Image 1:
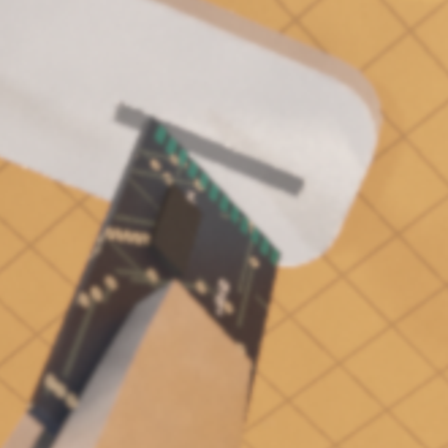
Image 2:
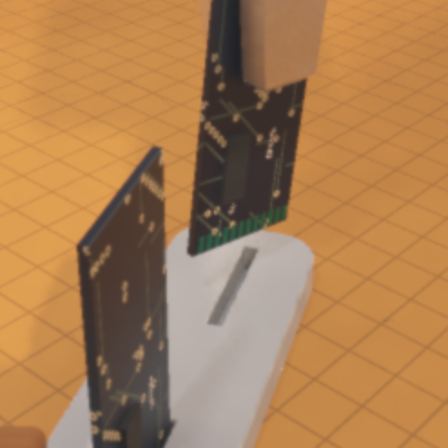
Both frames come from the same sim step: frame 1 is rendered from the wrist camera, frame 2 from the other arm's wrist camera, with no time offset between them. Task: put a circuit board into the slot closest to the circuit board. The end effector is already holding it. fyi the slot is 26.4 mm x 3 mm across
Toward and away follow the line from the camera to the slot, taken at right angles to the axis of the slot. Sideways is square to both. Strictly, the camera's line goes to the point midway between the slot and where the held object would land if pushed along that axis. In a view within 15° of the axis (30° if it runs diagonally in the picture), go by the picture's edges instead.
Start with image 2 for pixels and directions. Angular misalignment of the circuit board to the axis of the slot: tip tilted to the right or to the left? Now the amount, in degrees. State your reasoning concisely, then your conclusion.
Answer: Tip at (238, 236)
30 mm back along its center line: (256, 92)
If it were straight, that would be at (241, 95)
The difference has a component of 15.0 px to the right
At about 5.63 px/mm, that's 15.0 / 5.63 = 2.7 mm
Its rear end leans asin(2.7 / 30) = 5° that way, so its tip points to the left
Answer: left, 5 degrees
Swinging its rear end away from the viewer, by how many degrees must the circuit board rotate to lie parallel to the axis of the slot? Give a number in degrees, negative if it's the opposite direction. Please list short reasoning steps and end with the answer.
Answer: Tip at (238, 236)
30 mm back along its center line: (256, 92)
If it were straight, that would be at (241, 95)
The difference has a component of 4.0 px away from the viewer
At about 2.43 px/mm, that's 4.0 / 2.43 = 1.6 mm
Its rear end leans asin(1.6 / 30) = 3° that way, so its tip points toward the viewer
Answer: -3
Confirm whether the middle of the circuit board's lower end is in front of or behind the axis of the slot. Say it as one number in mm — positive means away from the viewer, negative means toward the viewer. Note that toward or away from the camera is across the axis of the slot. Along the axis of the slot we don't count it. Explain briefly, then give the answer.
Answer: Image 2: tip at (238, 236), slot at (233, 283)
Image 1: tip at (215, 188), slot at (209, 151)
Let g be the gap along the axis, d the offset away from image 2's camera, and s the offset to the right in image 2
s ≈ 0.8 mm
In image 2 it looks 8.9 mm out along the axis: 0.81 g + 0.59 d = 8.9
In image 1 it looks 2.8 mm across the axis (right is positive): 0.94 d + 0.35 s = 2.8
Solving: g = 9.0 mm, d = 2.7 mm
Answer: 2.7
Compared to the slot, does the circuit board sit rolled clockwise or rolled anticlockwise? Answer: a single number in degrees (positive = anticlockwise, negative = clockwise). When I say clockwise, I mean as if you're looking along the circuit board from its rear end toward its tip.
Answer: -31
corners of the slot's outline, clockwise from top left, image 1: (118, 102), (305, 180), (297, 198), (112, 121)
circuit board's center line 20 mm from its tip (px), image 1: (188, 276)
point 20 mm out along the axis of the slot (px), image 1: (175, 218)
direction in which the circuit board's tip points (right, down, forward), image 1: [0.01, -0.58, 0.82]
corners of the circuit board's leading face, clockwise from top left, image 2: (186, 254), (280, 217), (286, 220), (192, 258)
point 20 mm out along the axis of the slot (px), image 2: (235, 195)
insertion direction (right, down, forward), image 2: [-0.05, 0.86, 0.51]
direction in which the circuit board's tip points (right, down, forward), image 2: [-0.14, 0.88, 0.45]
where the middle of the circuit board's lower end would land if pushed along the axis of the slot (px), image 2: (237, 275)
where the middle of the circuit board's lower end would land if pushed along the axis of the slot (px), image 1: (228, 159)
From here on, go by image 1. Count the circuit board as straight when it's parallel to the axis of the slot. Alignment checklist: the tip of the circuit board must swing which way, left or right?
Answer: right
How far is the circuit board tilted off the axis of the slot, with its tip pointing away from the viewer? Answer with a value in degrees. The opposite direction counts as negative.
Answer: -4
